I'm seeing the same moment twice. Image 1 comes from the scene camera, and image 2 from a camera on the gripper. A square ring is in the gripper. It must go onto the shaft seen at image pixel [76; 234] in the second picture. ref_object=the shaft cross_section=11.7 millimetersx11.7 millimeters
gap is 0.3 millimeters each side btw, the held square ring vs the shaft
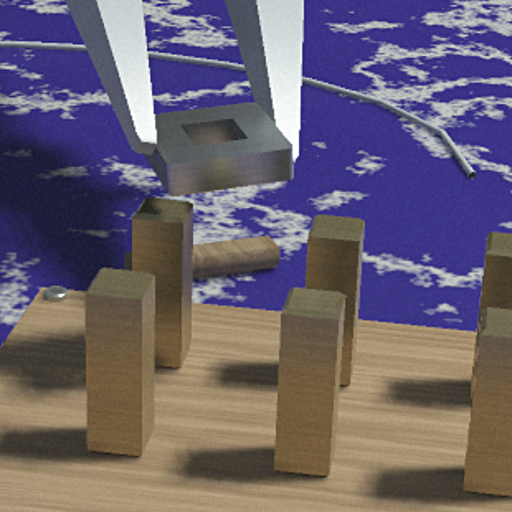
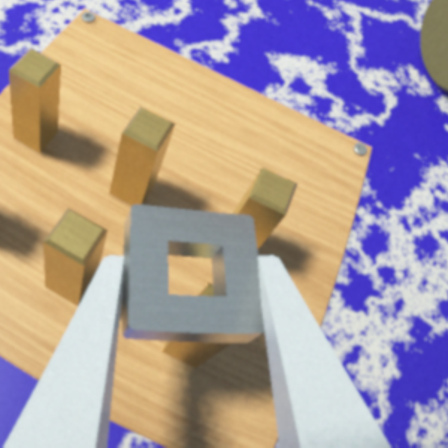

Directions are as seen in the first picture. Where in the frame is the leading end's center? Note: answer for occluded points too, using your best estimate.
[215, 163]
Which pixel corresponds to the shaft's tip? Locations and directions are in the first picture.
[337, 224]
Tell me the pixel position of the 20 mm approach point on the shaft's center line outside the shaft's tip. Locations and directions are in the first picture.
[342, 140]
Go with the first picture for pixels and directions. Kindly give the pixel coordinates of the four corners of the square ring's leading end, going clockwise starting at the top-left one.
[138, 147], [256, 131], [295, 179], [169, 198]
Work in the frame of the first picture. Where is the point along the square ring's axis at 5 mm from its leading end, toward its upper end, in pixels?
[214, 142]
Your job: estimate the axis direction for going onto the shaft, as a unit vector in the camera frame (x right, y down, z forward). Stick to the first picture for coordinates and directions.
[-0.07, 0.90, 0.43]
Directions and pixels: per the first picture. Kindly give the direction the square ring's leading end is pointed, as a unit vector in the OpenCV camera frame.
[-0.02, 0.87, 0.49]
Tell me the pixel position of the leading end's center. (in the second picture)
[186, 281]
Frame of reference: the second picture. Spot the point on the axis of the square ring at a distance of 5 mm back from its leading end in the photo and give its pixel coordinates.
[193, 273]
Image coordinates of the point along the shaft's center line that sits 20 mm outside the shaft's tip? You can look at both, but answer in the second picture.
[80, 197]
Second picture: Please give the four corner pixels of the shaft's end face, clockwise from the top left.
[69, 210], [102, 229], [82, 259], [49, 239]
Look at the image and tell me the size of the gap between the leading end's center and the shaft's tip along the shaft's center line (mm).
11.1 mm
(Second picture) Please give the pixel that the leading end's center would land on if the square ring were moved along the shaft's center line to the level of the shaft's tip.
[176, 296]
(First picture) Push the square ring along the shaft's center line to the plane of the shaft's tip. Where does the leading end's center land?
[214, 209]
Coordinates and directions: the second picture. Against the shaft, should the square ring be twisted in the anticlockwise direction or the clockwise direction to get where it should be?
clockwise
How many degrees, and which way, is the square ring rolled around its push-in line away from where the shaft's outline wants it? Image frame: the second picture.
27° counterclockwise.
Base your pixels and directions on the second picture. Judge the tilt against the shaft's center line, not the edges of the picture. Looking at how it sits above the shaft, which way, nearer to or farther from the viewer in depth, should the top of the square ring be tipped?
Toward the viewer
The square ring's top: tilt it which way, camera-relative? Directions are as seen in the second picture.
Toward the camera.
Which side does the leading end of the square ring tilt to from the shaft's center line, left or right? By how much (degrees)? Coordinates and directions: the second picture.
left, 3°
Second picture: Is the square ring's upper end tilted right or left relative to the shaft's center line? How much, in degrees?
right, 3°
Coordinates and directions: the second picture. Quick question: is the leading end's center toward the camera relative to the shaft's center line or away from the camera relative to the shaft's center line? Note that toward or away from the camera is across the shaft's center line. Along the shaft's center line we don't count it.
toward
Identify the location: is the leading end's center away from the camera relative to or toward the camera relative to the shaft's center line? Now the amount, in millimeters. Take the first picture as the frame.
away, 5.5 mm
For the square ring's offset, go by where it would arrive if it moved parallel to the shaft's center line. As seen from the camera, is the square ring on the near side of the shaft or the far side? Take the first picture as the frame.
far
